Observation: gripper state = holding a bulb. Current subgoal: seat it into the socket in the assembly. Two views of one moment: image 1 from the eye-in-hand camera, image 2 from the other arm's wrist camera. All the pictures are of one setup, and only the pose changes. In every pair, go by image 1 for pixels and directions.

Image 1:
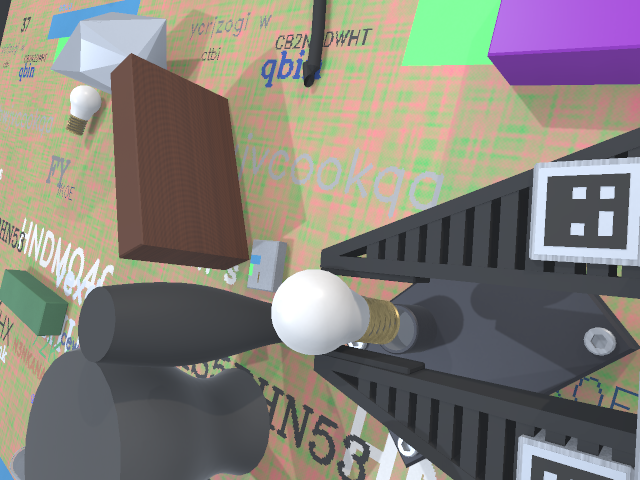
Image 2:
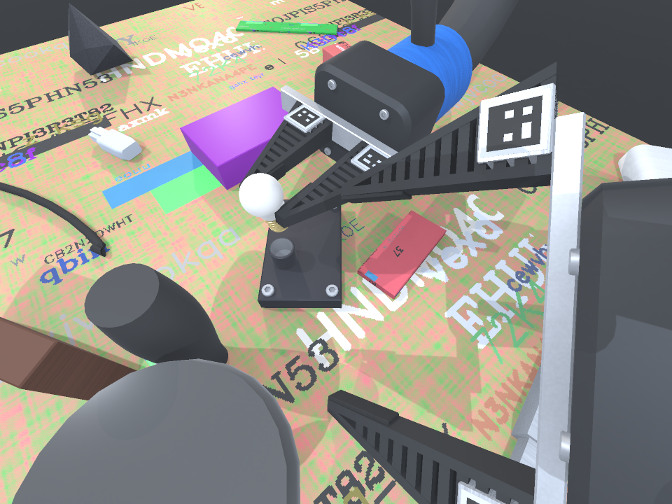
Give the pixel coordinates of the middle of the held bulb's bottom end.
[384, 322]
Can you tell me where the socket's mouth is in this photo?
[395, 328]
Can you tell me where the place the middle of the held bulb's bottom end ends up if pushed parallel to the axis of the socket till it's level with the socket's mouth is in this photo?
[410, 322]
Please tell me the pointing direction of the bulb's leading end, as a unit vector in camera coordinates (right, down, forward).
[0.75, 0.21, 0.62]

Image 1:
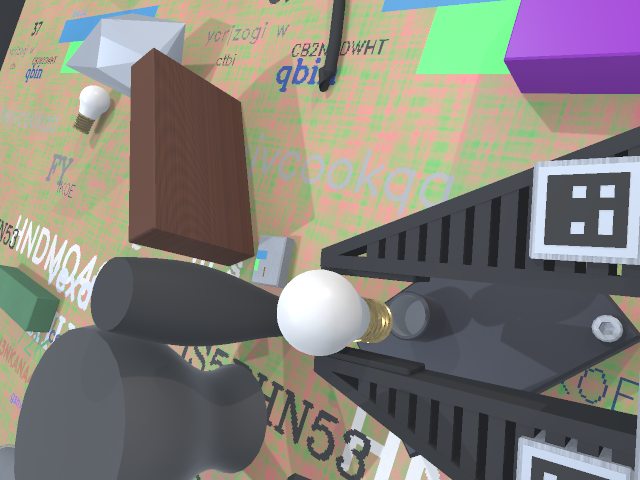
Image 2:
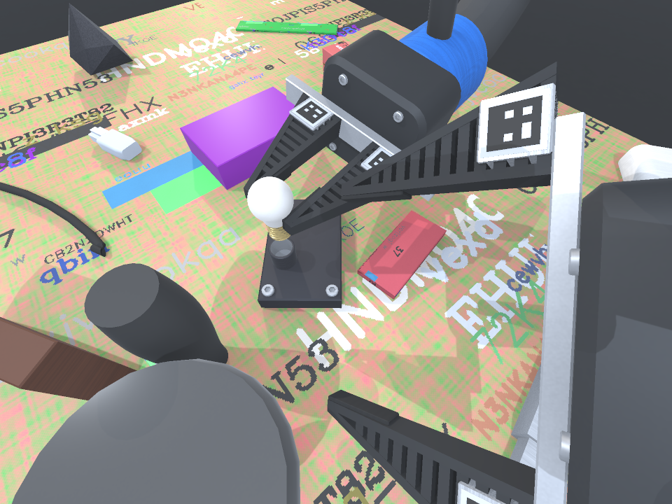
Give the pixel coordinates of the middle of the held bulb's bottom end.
[374, 321]
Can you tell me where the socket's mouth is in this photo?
[406, 315]
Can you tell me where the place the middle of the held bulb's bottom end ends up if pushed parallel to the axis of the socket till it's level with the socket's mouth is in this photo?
[404, 326]
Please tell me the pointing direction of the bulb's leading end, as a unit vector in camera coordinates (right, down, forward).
[0.61, 0.22, 0.76]

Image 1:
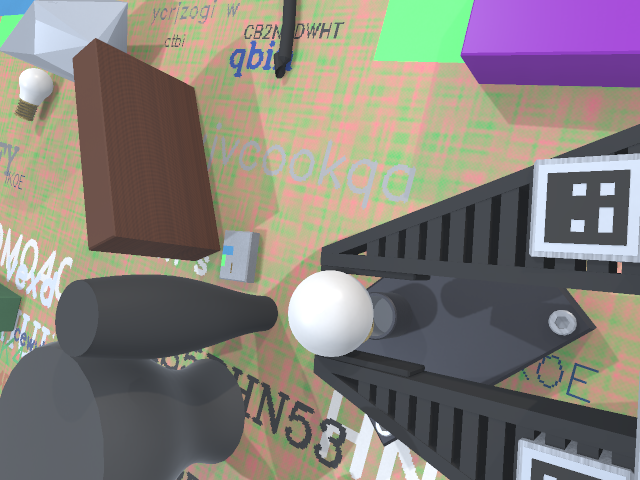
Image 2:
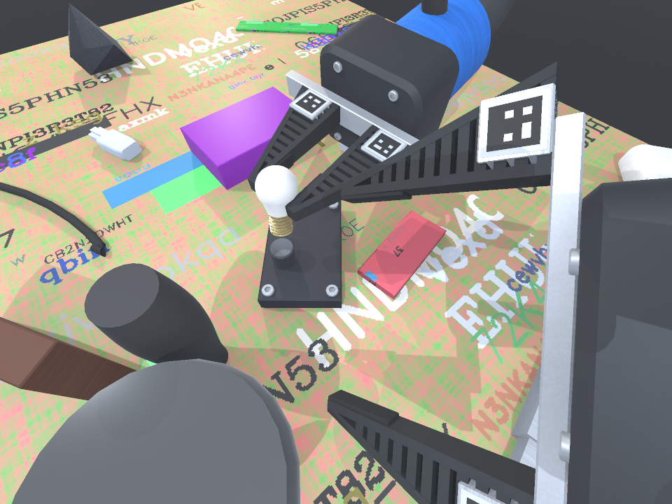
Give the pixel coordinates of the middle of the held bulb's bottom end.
[353, 324]
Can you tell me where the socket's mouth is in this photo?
[374, 315]
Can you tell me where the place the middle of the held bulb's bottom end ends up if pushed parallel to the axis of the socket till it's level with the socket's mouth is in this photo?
[378, 322]
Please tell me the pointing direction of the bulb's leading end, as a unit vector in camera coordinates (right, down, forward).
[0.28, 0.27, 0.92]

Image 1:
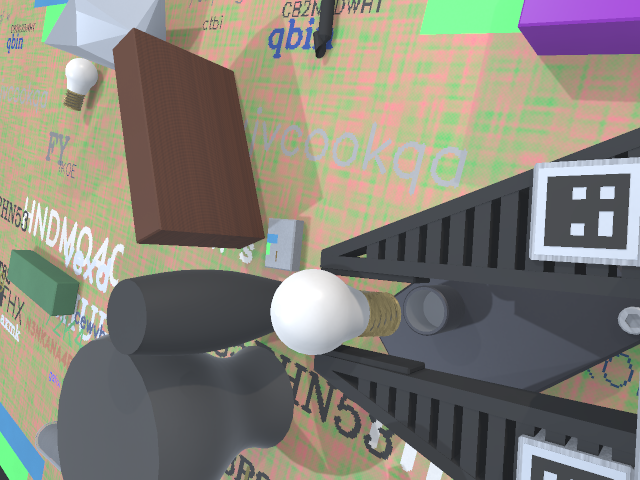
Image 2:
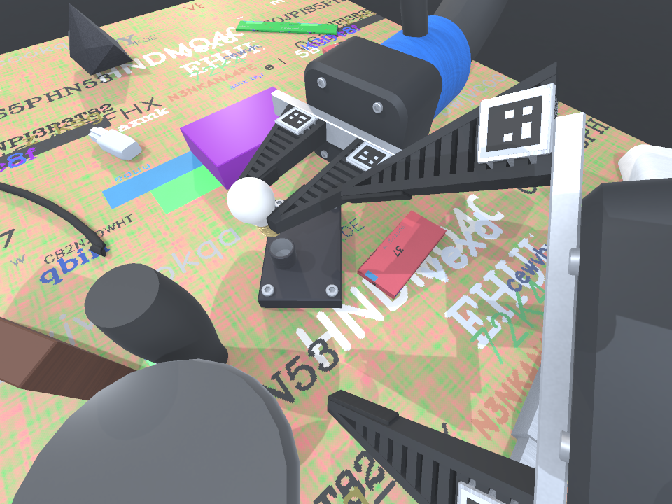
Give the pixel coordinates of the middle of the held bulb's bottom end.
[385, 314]
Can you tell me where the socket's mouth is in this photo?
[424, 310]
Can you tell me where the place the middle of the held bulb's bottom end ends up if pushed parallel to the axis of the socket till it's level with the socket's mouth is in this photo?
[419, 309]
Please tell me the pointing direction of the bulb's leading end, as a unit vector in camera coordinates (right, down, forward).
[0.78, 0.13, 0.62]

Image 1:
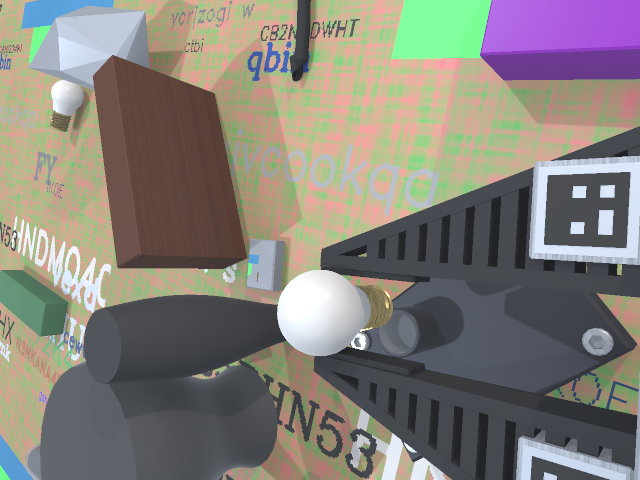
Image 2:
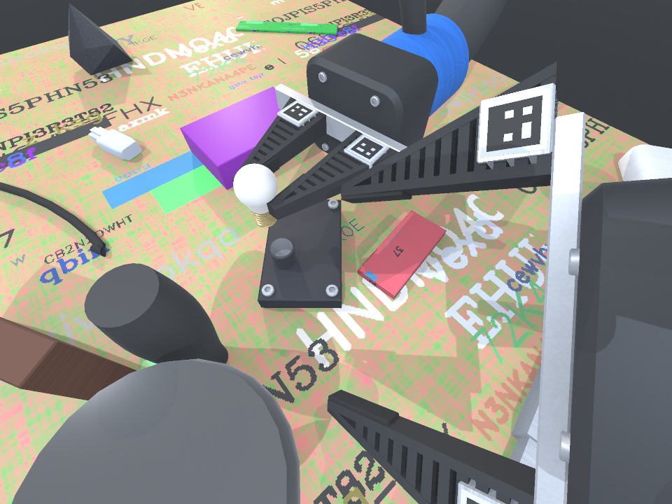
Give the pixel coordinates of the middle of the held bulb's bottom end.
[375, 306]
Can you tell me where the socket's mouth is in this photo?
[397, 333]
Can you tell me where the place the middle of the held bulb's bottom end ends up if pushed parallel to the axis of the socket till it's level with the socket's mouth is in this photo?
[403, 303]
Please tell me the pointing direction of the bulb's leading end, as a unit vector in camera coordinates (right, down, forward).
[0.61, 0.05, 0.79]
